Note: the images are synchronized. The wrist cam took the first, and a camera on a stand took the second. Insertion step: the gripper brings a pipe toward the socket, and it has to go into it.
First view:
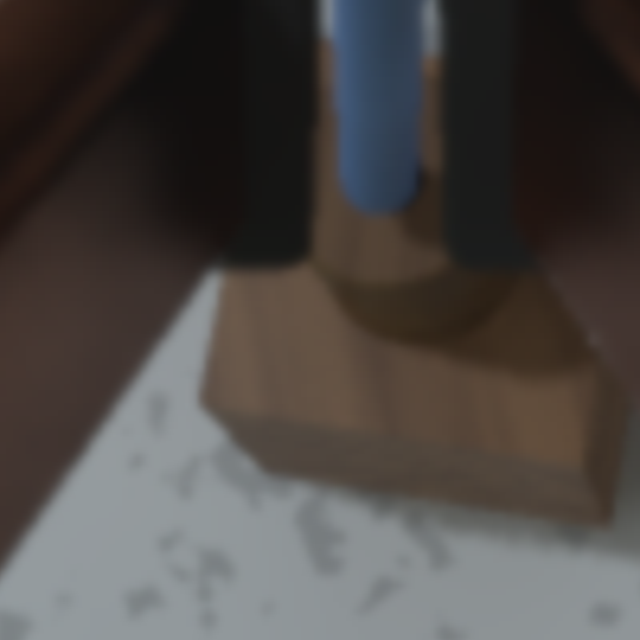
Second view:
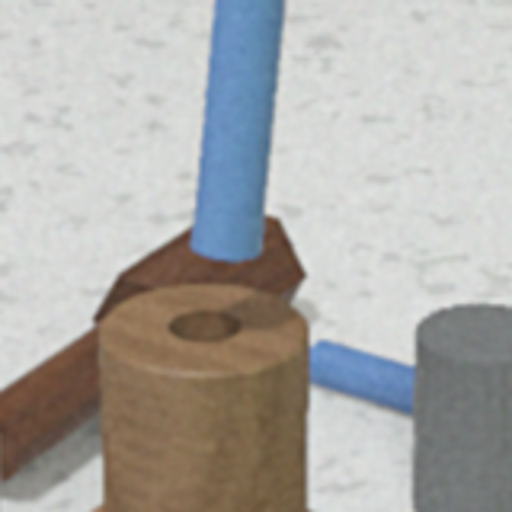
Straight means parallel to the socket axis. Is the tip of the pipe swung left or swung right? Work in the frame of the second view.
It's swung left.

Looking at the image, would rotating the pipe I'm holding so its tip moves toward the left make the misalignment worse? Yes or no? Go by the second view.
Yes

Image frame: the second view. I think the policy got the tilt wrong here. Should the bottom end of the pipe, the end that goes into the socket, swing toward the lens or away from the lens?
away

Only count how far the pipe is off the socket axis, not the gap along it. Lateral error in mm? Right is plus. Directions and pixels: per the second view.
1.9 mm
